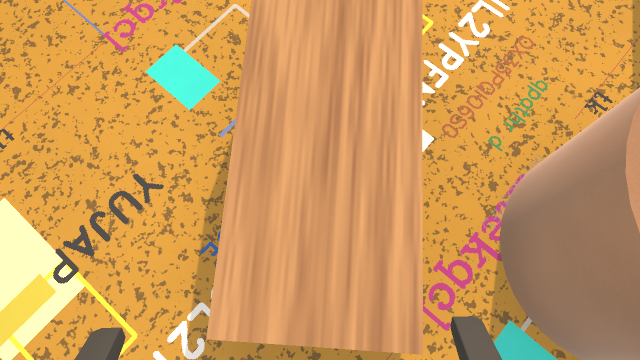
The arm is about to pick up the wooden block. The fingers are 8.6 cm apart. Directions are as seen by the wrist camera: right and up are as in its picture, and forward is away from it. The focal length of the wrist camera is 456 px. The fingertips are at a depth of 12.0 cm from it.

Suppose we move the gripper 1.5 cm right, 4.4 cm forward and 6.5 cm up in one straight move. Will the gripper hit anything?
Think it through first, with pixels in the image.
Path of the gripper's tip: (287, 327) to (336, 107)
Height above the table: 5.5 cm to 3.3 cm
Nothing is in the way.
Answer: No.
